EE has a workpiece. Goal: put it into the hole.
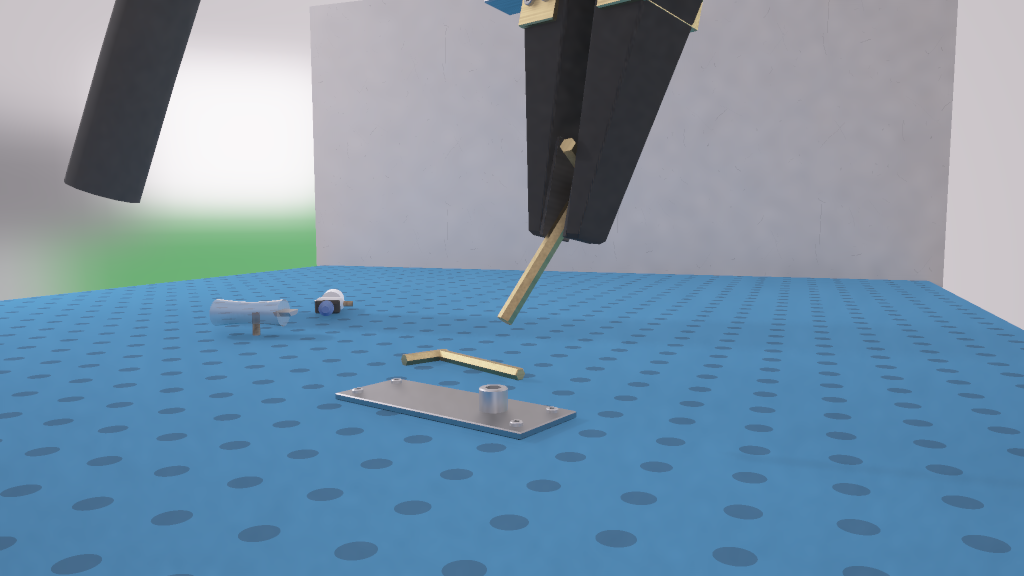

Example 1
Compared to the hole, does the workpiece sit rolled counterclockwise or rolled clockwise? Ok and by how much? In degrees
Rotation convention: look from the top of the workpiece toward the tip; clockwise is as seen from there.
Unclear from this view: somewhere between 15° clockwise and 13° counterclockwise. I'd look again from closer, or from another side.
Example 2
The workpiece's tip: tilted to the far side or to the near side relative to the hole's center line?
Near side
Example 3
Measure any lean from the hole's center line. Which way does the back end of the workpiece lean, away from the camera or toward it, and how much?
Away from the camera, 16 degrees.
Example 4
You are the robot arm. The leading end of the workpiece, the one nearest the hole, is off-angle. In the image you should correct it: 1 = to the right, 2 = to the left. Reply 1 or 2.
1
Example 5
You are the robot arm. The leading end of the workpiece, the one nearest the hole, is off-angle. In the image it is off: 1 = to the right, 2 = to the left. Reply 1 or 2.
2
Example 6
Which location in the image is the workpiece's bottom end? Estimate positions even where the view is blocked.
(504, 321)
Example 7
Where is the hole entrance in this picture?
(493, 387)
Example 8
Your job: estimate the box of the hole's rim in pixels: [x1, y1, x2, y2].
[485, 385, 501, 389]
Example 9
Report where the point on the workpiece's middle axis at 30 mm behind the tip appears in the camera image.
(552, 241)
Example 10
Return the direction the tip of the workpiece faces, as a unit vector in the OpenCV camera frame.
[-0.51, 0.84, -0.17]
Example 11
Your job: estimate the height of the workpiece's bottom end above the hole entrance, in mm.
21.6 mm
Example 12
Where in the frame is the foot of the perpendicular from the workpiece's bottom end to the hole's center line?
(493, 320)
